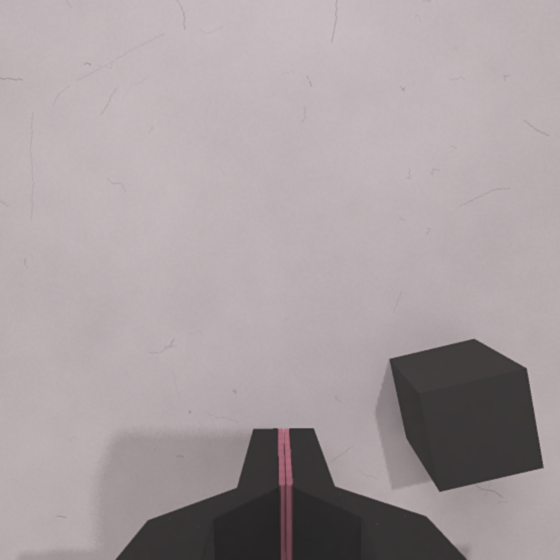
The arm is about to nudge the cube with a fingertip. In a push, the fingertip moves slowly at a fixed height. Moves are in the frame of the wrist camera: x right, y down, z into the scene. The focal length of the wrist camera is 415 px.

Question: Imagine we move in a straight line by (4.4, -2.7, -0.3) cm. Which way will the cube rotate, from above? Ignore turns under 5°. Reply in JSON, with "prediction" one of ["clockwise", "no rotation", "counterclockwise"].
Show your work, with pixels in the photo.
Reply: The push goes from (283, 470) to (457, 367).
In the photo, it goes mostly right.
The center of mass is at (458, 407).
The push's line passes above the center of mass.
Pushing right, above the center of mass, turns it clockwise.
Answer: {"prediction": "clockwise"}

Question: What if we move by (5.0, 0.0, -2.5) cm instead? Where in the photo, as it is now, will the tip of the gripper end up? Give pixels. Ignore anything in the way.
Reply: (535, 529)
